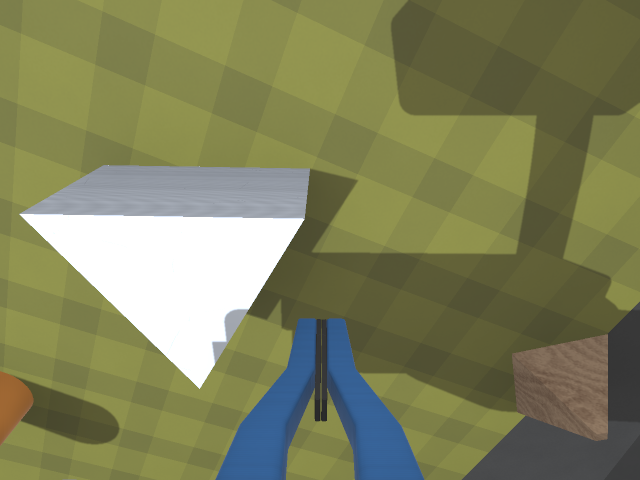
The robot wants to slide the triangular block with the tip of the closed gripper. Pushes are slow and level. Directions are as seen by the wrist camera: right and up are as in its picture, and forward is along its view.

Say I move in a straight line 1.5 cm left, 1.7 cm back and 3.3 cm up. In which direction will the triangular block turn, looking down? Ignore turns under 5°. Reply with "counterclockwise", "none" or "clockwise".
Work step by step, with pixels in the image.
The push goes from [321, 329] to [265, 221].
In the image, it goes mostly up.
The center of mass is at [198, 247]. Projected to the push's height, it's at [187, 265].
The push's line passes right of the center of mass.
Pushing up, right of the center of mass, turns it counterclockwise.
Answer: counterclockwise
